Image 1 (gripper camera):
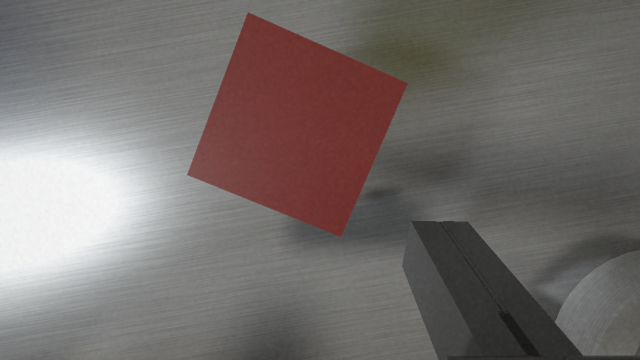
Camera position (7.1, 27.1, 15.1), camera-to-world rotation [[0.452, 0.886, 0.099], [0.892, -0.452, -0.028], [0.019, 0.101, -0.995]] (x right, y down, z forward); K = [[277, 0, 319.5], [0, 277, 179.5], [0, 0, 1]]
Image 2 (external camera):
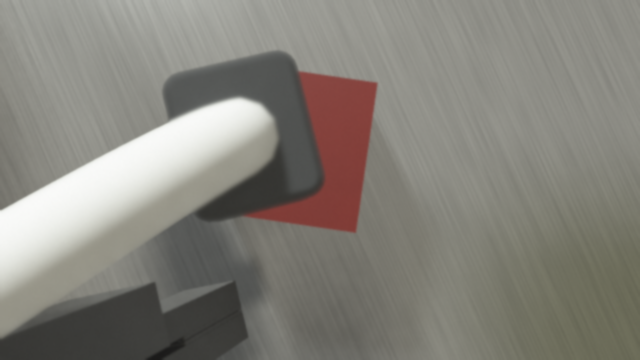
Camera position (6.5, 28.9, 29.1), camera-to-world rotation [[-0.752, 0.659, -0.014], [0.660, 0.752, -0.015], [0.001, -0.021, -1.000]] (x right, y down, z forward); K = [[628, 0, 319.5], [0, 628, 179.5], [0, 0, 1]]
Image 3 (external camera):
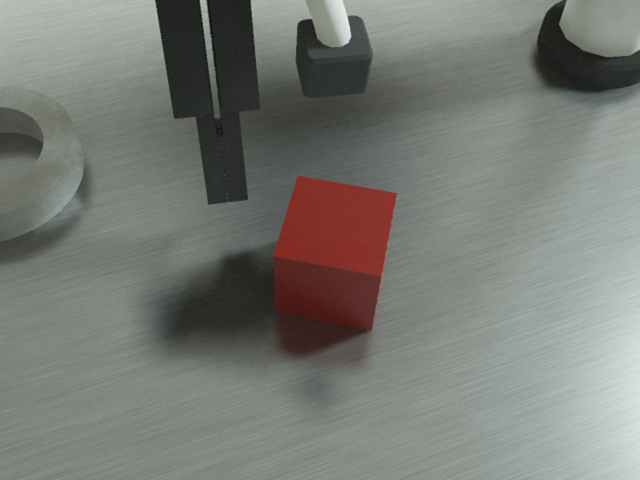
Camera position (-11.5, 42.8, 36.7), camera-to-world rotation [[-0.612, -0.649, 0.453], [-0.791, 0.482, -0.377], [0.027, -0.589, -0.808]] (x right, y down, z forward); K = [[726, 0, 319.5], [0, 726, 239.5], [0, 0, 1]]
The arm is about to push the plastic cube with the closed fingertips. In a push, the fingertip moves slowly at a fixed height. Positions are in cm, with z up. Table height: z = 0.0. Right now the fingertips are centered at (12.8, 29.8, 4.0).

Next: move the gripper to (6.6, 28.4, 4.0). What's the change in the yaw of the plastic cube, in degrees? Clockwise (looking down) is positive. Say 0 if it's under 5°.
-22
